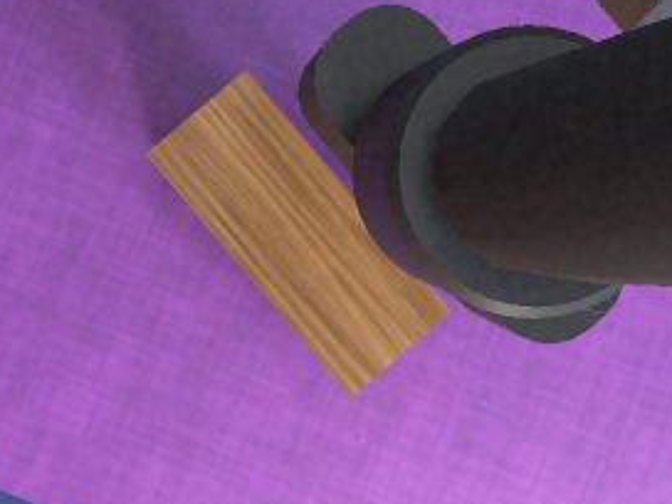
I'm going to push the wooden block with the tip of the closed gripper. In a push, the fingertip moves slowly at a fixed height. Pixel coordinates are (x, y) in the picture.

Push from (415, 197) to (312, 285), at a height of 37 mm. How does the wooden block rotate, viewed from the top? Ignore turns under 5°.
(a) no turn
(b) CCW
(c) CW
c
